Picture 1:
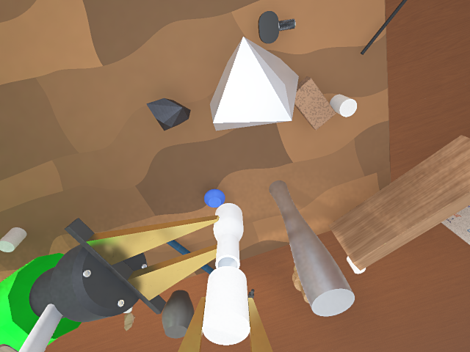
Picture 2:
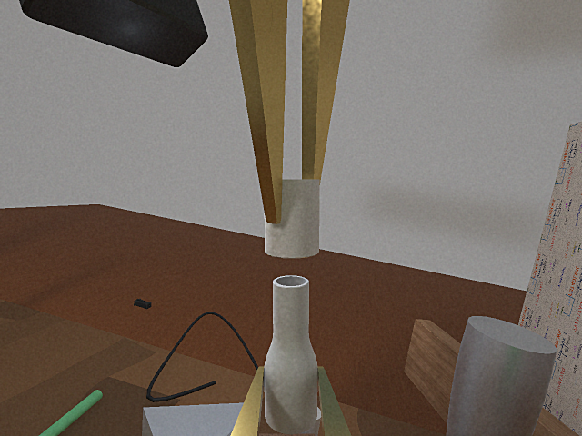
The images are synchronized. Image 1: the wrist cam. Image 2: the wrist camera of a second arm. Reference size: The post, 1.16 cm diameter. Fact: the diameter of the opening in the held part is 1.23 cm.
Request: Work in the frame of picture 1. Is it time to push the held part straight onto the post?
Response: Yes. It's lined up and straight, so guide it straight on.
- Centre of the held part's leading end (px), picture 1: (227, 280)
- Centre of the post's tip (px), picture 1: (227, 265)
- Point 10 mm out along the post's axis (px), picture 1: (227, 281)
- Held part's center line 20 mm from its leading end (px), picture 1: (226, 322)
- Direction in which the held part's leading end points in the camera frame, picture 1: [-0.01, -0.37, 0.93]
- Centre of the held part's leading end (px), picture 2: (291, 251)
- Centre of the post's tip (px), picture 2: (290, 281)
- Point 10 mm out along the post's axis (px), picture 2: (290, 250)
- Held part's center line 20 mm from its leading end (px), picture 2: (291, 187)
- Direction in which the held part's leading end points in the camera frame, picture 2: [0.00, 0.99, 0.12]
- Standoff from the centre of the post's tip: 9.5 mm
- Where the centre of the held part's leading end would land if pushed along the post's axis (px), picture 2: (291, 281)
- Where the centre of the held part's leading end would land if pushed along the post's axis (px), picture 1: (227, 265)
